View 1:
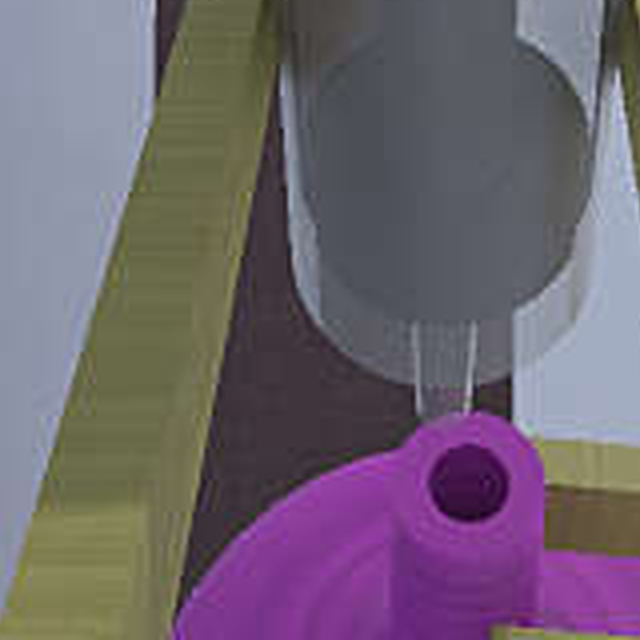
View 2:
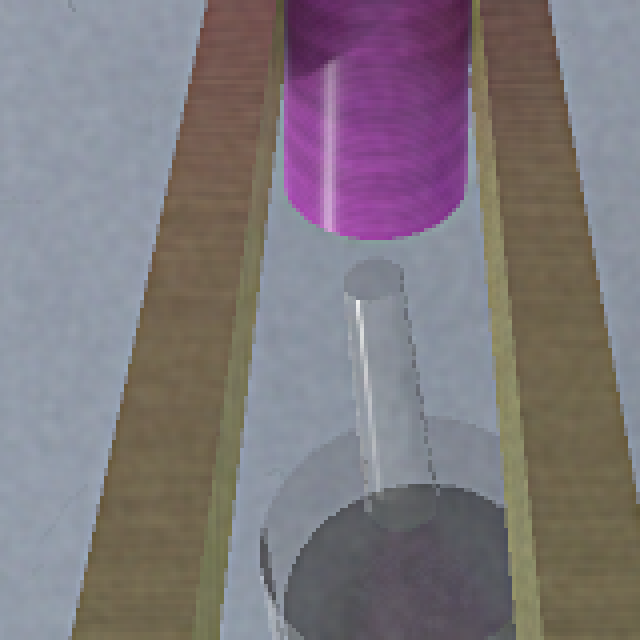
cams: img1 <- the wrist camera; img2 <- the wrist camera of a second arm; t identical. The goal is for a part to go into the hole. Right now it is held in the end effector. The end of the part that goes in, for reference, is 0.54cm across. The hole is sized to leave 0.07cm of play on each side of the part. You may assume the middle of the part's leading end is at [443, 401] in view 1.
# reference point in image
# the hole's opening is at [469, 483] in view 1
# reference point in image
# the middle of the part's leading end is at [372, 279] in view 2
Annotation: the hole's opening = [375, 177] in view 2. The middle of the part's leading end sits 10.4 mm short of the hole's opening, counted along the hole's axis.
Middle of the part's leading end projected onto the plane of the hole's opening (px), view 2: [374, 155]
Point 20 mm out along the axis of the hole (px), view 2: [371, 413]
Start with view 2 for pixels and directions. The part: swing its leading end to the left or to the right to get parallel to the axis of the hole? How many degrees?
Right, 7°
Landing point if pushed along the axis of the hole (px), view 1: [440, 481]
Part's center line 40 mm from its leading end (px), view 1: [447, 96]
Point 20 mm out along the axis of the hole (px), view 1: [476, 324]
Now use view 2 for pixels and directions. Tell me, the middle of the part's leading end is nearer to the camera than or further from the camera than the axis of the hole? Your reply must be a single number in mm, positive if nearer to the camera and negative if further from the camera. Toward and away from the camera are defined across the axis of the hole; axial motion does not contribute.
-2.4
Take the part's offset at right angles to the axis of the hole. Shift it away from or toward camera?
Toward
